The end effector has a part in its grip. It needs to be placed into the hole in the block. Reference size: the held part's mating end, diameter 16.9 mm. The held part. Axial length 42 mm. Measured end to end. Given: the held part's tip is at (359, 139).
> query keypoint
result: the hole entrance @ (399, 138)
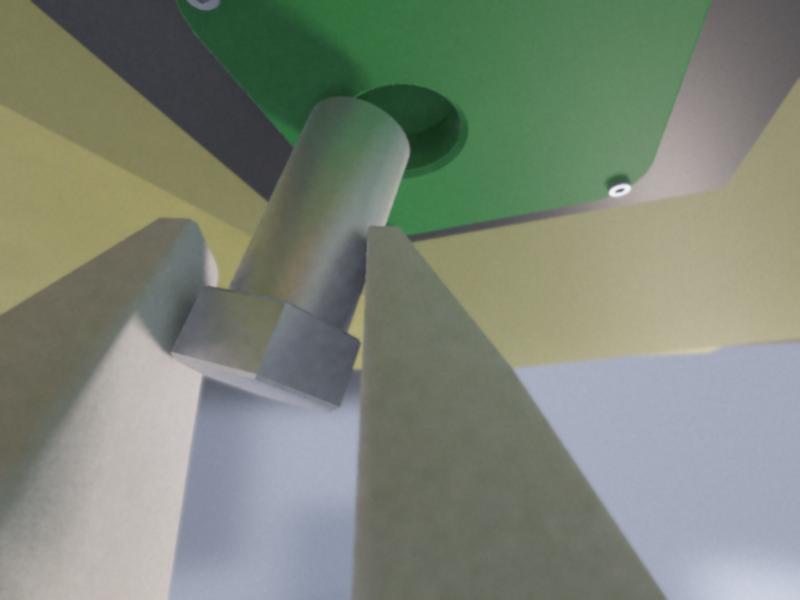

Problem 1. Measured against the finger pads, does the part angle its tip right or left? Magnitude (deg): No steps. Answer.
16° right
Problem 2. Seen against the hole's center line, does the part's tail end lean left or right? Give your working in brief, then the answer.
Tip at (359, 139)
30 mm back along its center line: (292, 305)
If it were straight, that would be at (358, 316)
The difference has a component of 66.0 px left
At about 7.26 px/mm, that's 66.0 / 7.26 = 9.1 mm
Its tail end leans asin(9.1 / 30) = 18° that way, so its tip points right
Answer: Left
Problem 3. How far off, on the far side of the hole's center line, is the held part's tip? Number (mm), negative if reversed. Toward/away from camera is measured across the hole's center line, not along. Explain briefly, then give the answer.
Tip at (359, 139), hole at (399, 138)
Gap along the axis ≈ 2.7 mm
Pushed straight in, it lands at (359, 126)
Its miss has a component of 12.2 px towards the camera
Scale that way ≈ 4.14 px/mm
Offset = 12.2 / 4.14 = 2.9 mm
Answer: -2.9
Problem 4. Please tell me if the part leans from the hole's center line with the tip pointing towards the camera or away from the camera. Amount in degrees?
2° away
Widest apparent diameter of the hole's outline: 124 px
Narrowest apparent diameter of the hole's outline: 85 px
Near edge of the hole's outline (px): (401, 90)
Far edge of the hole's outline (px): (397, 175)
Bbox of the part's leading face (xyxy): [309, 96, 409, 175]
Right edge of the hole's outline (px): (460, 138)
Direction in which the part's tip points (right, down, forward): [0.27, -0.89, 0.36]
